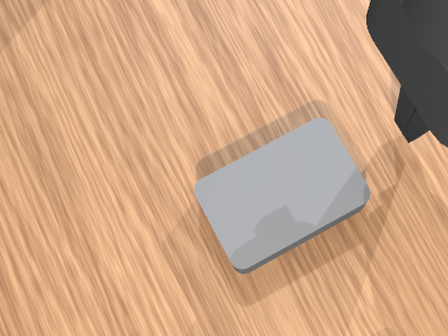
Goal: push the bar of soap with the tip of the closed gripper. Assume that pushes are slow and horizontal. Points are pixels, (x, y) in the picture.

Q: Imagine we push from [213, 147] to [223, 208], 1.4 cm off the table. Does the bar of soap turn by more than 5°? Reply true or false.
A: true

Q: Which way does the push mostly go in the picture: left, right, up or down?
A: down
